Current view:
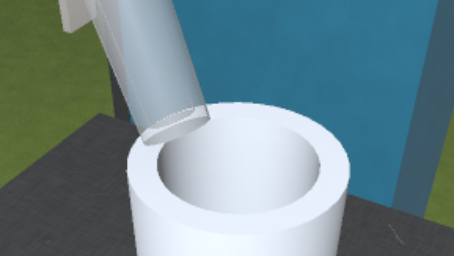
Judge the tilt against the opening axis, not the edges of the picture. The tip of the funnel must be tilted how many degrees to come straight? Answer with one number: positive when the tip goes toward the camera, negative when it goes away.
-20°

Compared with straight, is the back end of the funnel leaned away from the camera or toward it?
Away from the camera

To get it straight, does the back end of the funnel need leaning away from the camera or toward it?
Toward the camera

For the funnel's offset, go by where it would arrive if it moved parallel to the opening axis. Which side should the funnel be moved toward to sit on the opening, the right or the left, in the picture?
right

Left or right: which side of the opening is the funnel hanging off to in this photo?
left

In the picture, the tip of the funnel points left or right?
right

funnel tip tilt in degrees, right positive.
19

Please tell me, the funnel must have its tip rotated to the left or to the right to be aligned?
To the left.

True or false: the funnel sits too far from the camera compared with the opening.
True

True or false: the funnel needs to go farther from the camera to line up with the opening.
False

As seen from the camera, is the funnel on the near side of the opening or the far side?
far
